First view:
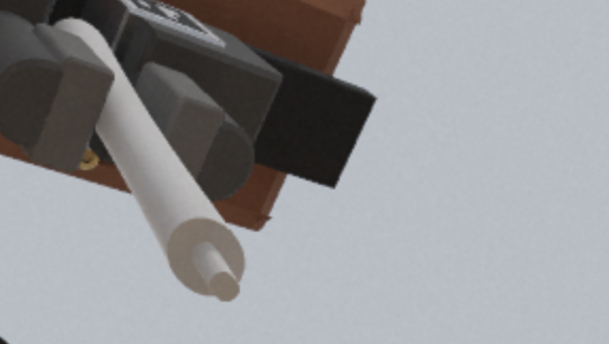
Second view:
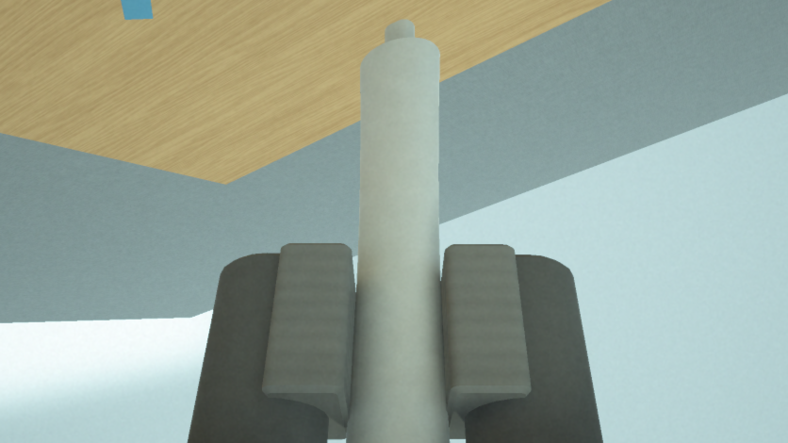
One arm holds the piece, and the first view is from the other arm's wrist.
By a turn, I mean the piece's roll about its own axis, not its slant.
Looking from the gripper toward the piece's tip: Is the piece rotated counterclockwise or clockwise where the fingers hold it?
counterclockwise
